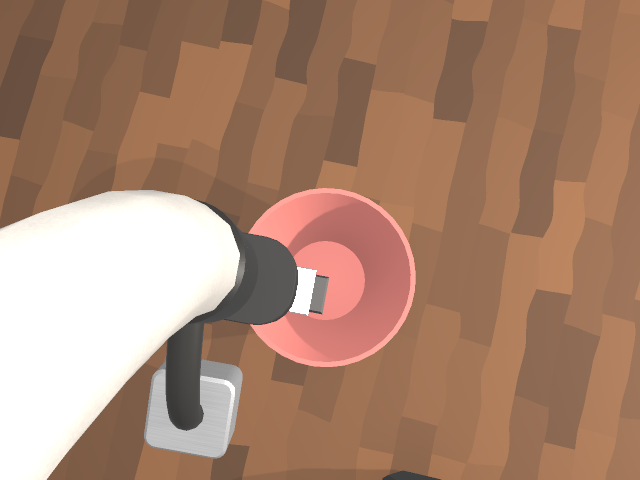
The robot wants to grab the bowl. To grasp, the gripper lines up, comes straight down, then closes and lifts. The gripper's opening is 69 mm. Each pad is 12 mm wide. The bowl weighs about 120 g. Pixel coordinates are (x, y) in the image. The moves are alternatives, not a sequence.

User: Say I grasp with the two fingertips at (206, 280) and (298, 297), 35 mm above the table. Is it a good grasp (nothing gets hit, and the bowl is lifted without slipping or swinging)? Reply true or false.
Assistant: false

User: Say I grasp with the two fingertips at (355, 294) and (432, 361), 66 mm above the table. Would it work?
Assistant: No

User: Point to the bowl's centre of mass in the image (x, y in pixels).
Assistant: (325, 278)
